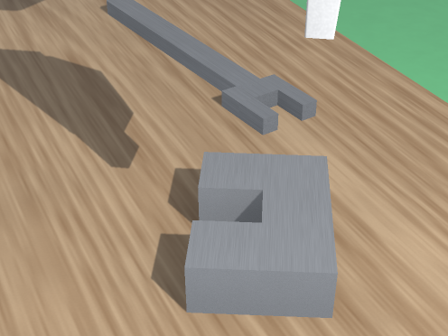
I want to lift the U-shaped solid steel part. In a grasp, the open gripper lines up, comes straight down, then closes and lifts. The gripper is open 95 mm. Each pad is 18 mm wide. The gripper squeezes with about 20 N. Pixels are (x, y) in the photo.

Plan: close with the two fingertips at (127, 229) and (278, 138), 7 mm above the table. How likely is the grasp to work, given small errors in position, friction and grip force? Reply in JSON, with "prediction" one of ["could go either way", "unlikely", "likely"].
{"prediction": "unlikely"}
